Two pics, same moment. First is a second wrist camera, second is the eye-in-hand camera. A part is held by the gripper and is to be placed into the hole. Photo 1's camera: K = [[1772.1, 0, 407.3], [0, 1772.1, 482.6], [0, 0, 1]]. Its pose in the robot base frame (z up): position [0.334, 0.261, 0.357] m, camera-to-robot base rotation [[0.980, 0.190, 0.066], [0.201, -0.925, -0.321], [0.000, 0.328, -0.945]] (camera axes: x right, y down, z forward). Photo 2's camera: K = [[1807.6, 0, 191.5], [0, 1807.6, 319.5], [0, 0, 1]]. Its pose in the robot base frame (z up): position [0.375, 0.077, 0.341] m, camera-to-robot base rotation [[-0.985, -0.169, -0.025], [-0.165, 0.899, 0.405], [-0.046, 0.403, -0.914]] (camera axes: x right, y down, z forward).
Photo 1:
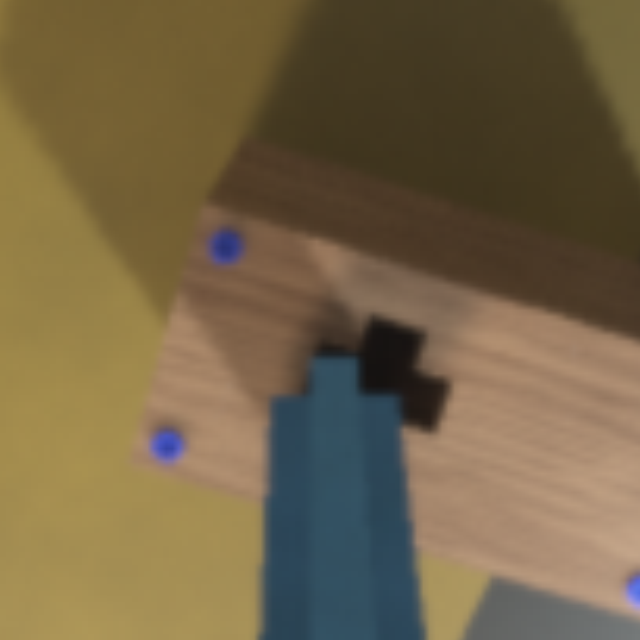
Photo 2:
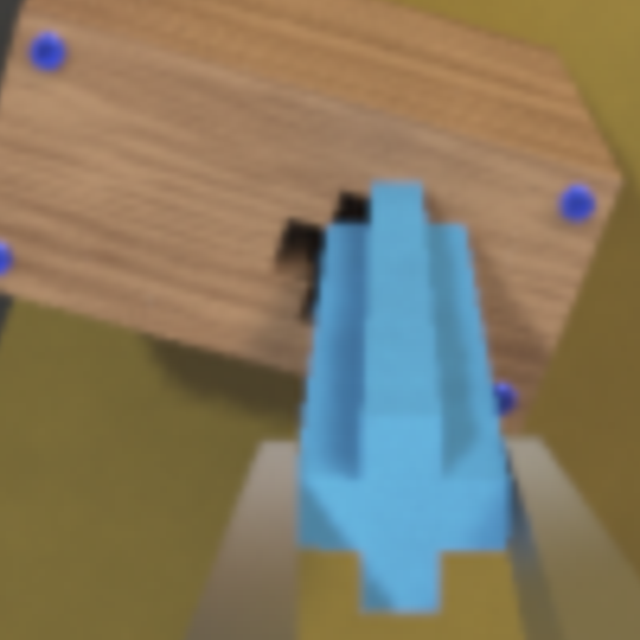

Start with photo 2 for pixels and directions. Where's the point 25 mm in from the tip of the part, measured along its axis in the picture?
(396, 293)

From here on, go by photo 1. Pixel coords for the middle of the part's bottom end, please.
(334, 417)

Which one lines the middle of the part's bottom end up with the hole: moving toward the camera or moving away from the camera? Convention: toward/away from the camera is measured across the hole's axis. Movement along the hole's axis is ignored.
toward

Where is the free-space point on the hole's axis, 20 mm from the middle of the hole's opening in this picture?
(375, 423)

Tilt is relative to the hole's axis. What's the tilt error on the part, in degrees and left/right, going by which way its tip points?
4° left

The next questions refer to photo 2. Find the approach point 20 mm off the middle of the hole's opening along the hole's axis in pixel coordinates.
(353, 315)

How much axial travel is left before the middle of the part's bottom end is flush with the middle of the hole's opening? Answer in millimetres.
Hard to tell from this far: roughly 0 to 18 mm. A closer look would help.

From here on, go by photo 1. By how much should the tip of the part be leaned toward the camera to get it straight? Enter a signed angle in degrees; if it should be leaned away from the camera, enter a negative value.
-7°

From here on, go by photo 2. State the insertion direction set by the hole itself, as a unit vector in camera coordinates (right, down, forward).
[0.05, -0.40, 0.91]

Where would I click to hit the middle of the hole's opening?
(349, 264)

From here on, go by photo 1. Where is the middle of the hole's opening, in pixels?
(377, 388)

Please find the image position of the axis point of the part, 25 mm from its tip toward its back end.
(336, 484)

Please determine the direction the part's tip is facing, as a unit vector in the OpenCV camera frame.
[-0.05, -0.44, 0.90]

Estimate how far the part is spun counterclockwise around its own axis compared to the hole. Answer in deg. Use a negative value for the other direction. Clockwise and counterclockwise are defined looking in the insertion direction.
18

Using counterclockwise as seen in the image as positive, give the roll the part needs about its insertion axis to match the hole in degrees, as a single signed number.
-18

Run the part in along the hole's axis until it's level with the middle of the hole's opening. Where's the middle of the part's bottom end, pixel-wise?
(334, 410)

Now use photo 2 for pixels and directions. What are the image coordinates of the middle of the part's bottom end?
(396, 249)

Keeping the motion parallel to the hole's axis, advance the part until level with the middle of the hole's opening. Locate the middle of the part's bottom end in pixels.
(394, 240)
